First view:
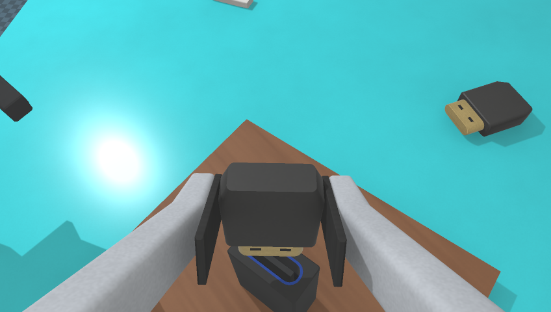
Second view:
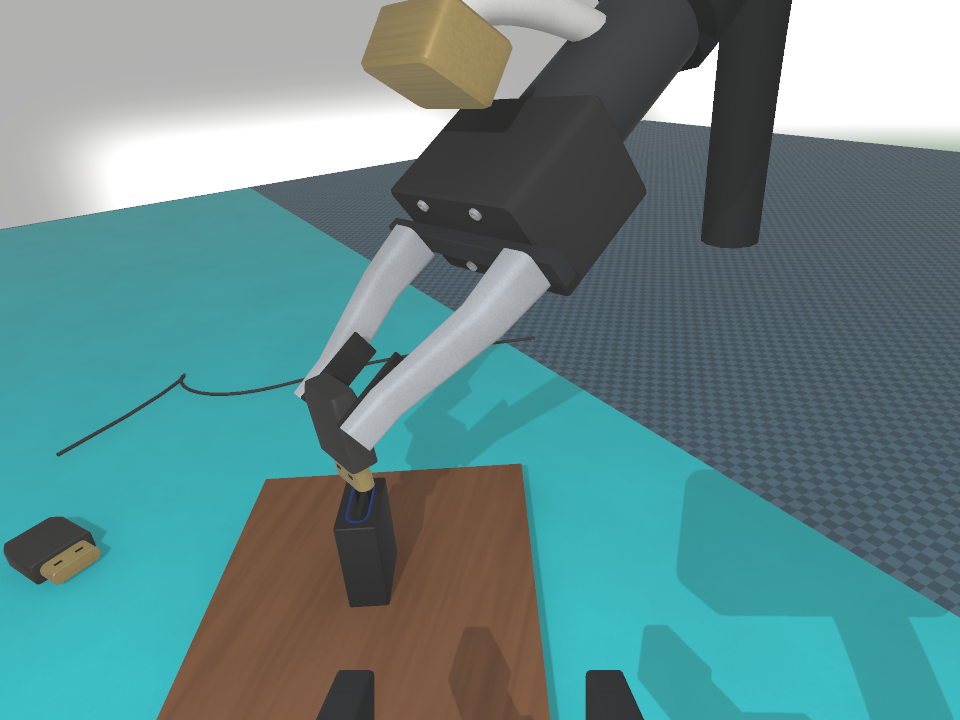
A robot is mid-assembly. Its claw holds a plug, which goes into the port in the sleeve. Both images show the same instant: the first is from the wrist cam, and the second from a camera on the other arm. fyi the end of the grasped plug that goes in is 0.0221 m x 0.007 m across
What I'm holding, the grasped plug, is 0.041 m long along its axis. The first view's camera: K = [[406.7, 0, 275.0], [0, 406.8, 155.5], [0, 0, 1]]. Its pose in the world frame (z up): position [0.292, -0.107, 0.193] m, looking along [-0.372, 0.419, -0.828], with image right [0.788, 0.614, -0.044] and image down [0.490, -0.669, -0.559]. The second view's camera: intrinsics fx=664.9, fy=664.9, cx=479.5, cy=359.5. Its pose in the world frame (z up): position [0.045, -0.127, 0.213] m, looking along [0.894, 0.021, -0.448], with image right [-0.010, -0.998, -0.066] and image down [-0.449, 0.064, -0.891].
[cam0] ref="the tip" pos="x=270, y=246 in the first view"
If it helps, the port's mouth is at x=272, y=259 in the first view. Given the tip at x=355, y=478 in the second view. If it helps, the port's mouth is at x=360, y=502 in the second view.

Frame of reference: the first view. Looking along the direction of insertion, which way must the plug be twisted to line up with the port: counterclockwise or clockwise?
clockwise

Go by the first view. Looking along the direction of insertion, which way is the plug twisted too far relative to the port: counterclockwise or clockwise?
counterclockwise

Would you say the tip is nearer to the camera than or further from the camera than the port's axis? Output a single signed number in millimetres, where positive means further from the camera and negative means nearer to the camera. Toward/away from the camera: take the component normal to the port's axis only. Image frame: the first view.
0.2

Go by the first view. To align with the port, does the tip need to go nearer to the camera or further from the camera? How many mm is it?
Nearer, 0.2 mm

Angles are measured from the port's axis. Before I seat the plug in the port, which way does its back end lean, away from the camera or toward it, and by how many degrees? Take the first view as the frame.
Away from the camera, by 4 degrees.

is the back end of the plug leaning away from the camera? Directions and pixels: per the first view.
yes

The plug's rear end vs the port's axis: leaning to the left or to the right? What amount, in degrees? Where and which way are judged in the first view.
Right, 4°

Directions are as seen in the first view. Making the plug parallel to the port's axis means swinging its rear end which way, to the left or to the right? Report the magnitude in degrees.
Left, 4°

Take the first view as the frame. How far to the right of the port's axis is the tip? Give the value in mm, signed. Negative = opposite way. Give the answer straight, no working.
-0.1
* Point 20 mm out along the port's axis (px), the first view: x=269, y=237
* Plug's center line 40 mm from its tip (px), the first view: x=271, y=179
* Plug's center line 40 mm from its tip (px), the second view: x=329, y=388
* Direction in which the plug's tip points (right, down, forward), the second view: [0.16, 0.88, 0.44]
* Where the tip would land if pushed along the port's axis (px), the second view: x=360, y=502
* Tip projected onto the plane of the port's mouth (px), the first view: x=272, y=258
